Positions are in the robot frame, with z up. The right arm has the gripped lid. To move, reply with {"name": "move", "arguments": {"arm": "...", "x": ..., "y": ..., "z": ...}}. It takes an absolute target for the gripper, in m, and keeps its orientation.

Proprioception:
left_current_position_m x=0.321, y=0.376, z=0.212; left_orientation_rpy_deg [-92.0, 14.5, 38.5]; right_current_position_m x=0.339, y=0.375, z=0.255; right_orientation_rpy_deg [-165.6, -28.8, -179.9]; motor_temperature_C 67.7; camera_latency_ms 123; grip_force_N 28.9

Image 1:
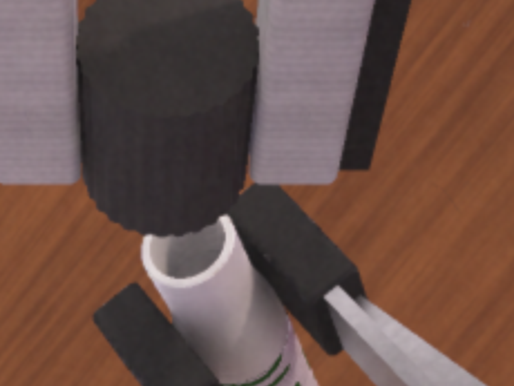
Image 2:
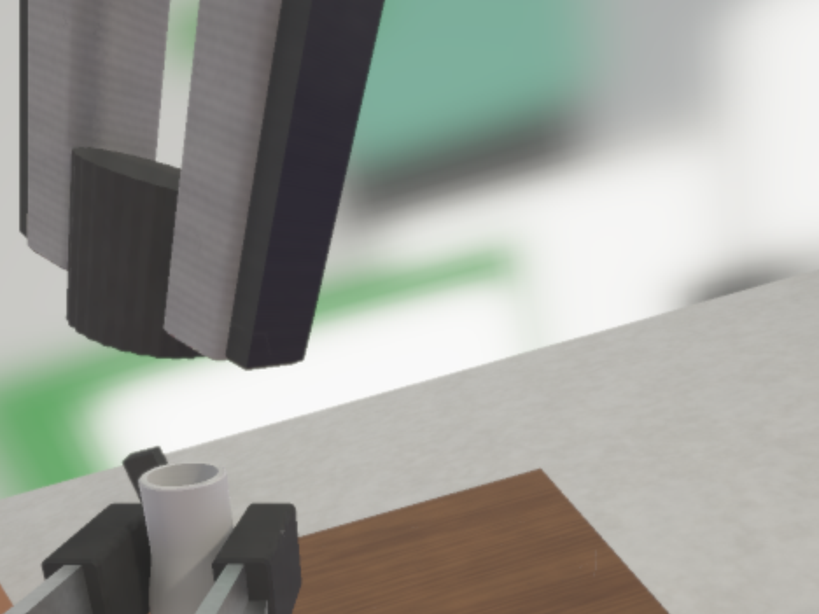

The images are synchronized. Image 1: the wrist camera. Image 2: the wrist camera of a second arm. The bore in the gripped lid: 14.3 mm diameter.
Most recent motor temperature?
67.7 C
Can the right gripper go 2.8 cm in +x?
{"name": "move", "arguments": {"arm": "right", "x": 0.367, "y": 0.375, "z": 0.255}}
